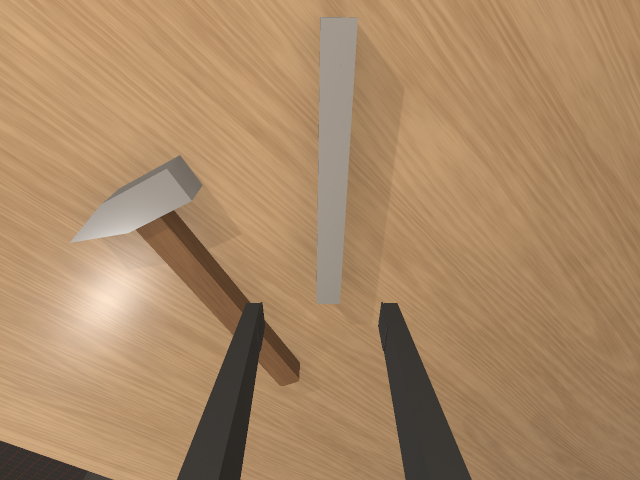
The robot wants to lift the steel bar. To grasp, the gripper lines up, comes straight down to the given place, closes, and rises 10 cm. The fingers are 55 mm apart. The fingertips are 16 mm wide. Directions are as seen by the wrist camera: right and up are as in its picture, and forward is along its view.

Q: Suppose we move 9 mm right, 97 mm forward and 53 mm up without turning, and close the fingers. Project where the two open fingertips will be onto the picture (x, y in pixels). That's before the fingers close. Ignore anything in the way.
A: (296, 215) and (369, 215)

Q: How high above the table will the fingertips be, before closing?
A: 35 mm

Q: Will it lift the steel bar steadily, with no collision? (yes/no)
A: no
